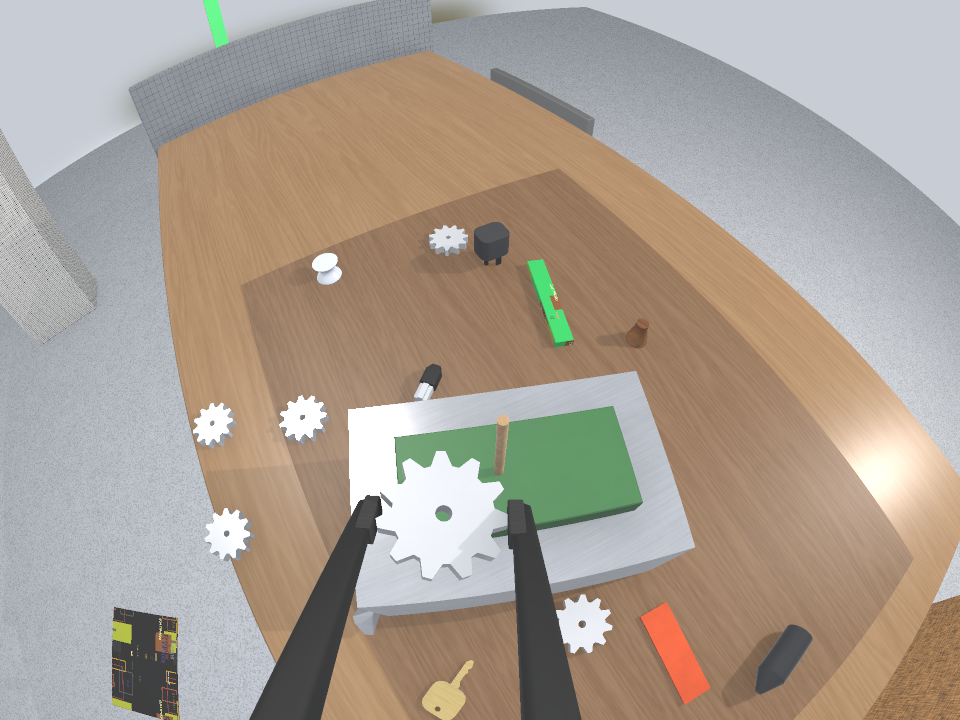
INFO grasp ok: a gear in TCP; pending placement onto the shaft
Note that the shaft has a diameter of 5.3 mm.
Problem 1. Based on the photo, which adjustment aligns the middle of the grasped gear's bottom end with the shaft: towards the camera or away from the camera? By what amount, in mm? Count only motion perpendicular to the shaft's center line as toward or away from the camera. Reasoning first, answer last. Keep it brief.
Lower end at [441, 519], shaft at [503, 420]
Gap along the axis ≈ 22.7 mm
Pushed straight on, it lands at [446, 533]
Its miss has a component of 111.8 px towards the camera
Scale that way ≈ 2.31 px/mm
Offset = 111.8 / 2.31 = 48.4 mm
Final answer: 48.4 mm away
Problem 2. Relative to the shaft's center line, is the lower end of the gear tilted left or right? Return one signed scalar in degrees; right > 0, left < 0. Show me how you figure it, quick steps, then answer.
Lower end at [441, 519]
10 mm back along its center line: [444, 512]
If it were straight, that would be at [439, 511]
The difference has a component of 4.9 px right
At about 3.14 px/mm, that's 4.9 / 3.14 = 1.6 mm
Its upper end leans asin(1.6 / 10) = 9° that way, so its lower end points left
Final answer: -9
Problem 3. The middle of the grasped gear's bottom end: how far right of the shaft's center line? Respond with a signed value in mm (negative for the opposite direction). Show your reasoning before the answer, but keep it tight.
Lower end at [441, 519], shaft at [503, 420]
Gap along the axis ≈ 22.7 mm
Pushed straight on, it lands at [446, 533]
Its miss has a component of 61.2 px left
Scale that way ≈ 2.49 px/mm
Offset = 61.2 / 2.49 = 24.6 mm
Final answer: -24.6
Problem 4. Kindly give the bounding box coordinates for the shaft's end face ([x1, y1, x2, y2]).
[497, 414, 509, 425]
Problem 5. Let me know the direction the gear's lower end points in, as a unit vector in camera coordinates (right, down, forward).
[-0.15, 0.55, 0.82]
